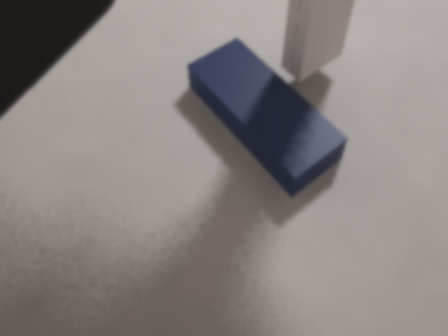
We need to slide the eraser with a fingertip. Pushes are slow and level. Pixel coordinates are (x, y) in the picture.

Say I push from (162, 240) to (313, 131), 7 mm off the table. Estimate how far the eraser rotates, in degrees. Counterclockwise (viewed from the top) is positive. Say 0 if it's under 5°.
45
